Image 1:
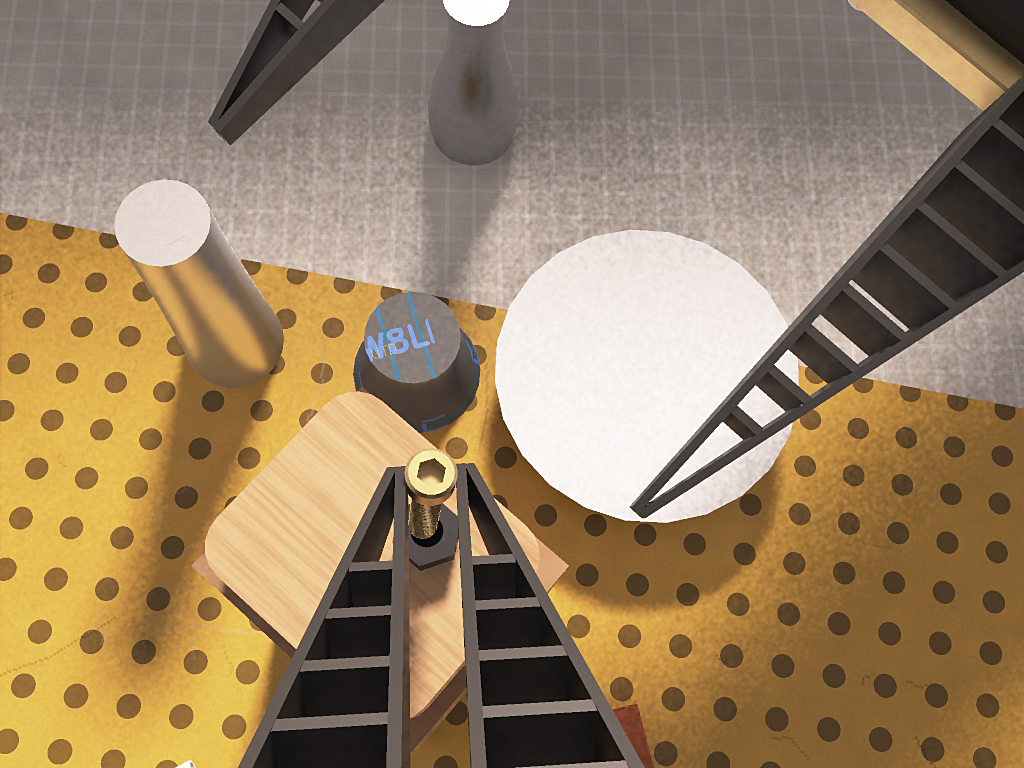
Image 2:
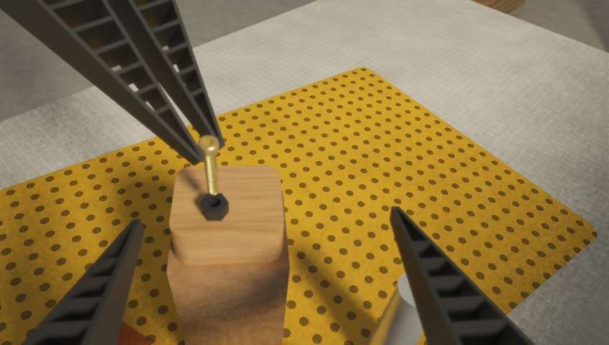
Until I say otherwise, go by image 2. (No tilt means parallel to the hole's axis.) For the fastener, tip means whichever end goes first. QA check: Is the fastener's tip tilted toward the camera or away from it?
The tip is tilted 7° away from the camera.
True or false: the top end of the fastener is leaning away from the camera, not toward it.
False
